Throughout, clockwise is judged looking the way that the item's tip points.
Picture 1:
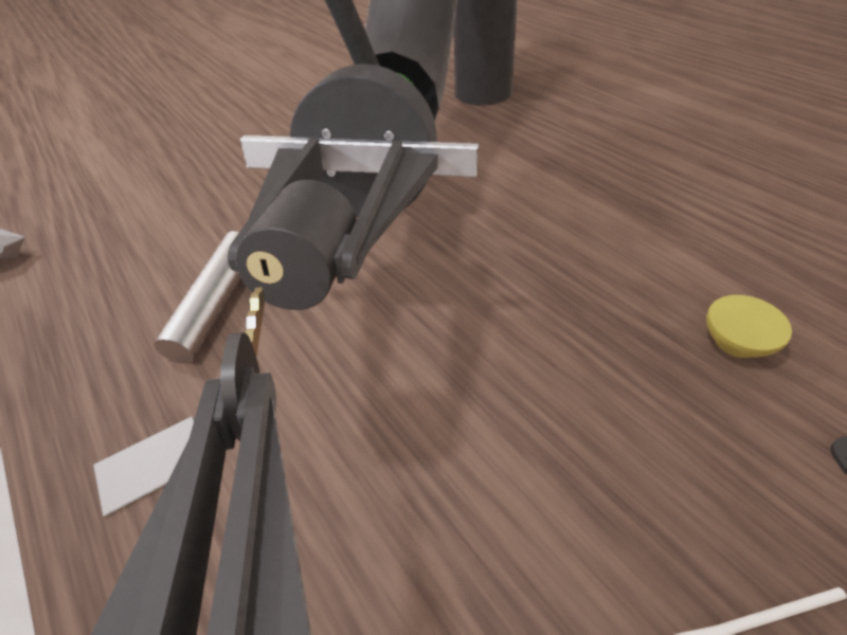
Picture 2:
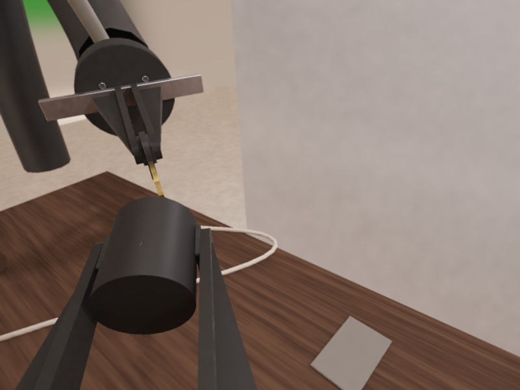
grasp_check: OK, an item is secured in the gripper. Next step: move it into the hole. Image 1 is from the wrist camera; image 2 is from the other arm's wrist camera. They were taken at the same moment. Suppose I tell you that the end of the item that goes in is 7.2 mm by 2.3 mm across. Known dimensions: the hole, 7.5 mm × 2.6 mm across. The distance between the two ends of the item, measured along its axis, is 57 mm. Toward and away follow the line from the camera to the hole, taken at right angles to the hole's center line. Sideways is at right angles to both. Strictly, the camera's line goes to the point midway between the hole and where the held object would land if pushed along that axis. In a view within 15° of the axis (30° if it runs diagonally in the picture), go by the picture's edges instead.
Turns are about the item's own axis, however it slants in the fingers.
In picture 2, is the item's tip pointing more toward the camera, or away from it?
Toward

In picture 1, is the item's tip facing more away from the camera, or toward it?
Away
